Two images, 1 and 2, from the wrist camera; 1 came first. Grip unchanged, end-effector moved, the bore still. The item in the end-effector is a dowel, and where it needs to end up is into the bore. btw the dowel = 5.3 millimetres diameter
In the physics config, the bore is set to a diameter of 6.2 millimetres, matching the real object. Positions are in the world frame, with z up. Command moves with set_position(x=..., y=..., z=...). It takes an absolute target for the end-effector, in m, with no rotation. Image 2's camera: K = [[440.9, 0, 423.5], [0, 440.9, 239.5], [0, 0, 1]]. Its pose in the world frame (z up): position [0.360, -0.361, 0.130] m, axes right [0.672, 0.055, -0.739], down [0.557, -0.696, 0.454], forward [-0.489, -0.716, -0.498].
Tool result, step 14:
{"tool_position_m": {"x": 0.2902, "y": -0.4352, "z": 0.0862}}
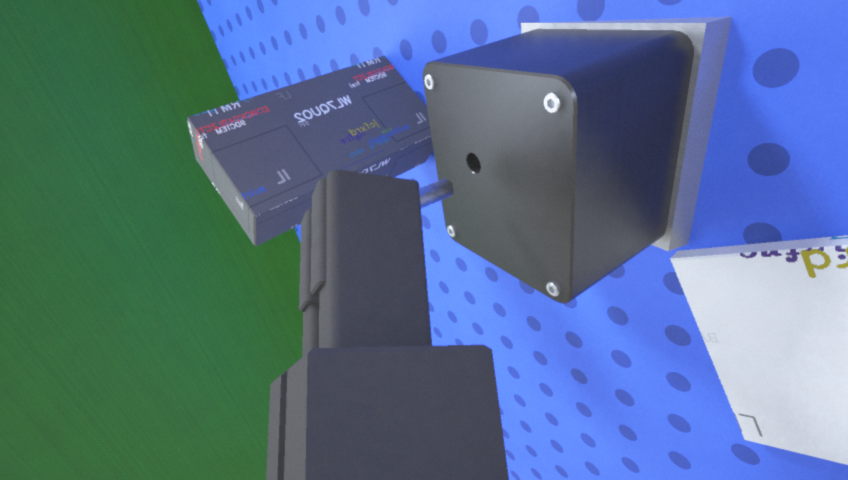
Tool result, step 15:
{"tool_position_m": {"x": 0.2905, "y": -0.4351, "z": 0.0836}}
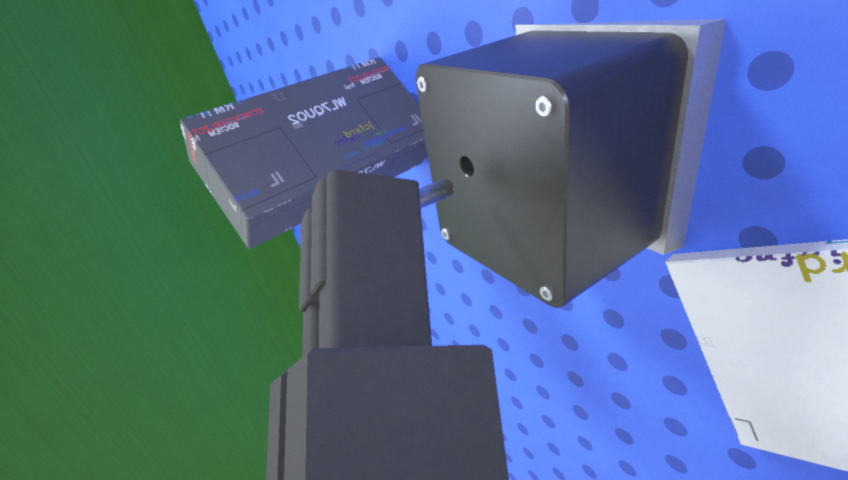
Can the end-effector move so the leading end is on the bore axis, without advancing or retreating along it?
set_position(x=0.2869, y=-0.4342, z=0.0832)

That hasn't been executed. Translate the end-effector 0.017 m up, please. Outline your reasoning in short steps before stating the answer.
Now at {"x": 0.2905, "y": -0.4351, "z": 0.0836}
Move by {"x": 0.0000, "y": 0.0000, "z": 0.0170}
x: 0.2905 + 0.0000 = 0.2905
y: -0.4351 + 0.0000 = -0.4351
z: 0.0836 + 0.0170 = 0.1006
Answer: set_position(x=0.2905, y=-0.4351, z=0.1006)
